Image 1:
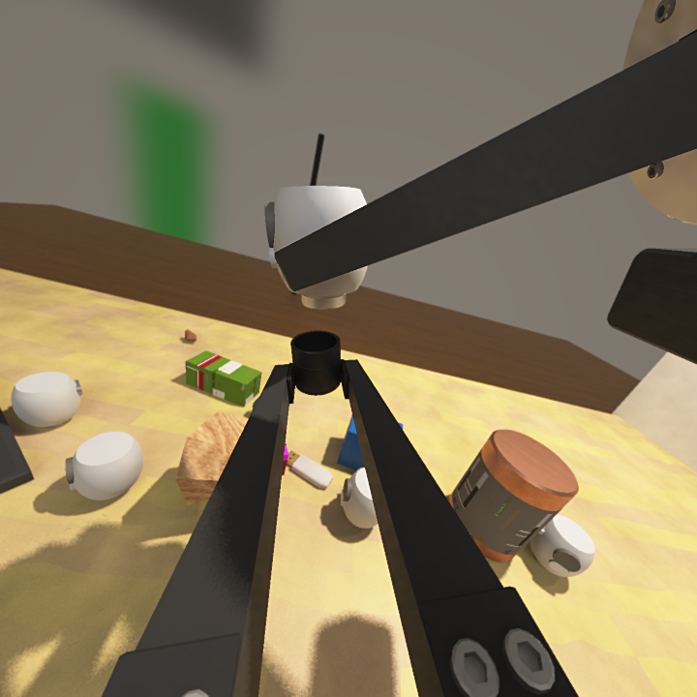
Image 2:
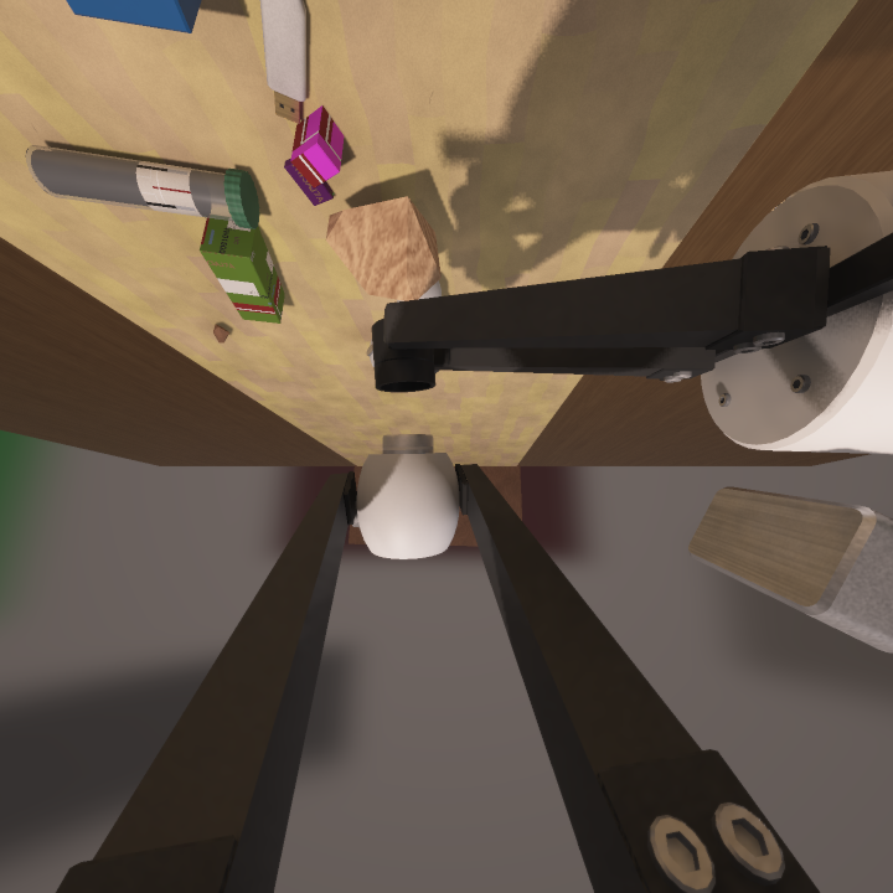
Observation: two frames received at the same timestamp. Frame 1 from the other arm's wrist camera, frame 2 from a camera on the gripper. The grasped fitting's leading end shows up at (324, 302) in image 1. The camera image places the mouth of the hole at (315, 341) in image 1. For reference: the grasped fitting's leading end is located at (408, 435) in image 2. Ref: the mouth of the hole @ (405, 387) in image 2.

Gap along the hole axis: 20 mm

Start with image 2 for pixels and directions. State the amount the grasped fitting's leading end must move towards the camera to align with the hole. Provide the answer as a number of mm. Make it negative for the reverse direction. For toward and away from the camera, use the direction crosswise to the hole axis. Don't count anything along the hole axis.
-5
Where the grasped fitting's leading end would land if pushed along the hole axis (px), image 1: (325, 341)
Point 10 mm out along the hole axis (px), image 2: (407, 412)
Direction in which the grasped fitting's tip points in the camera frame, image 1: [0.00, 0.89, 0.45]
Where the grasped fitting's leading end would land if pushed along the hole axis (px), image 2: (404, 384)
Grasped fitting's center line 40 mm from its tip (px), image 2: (409, 539)
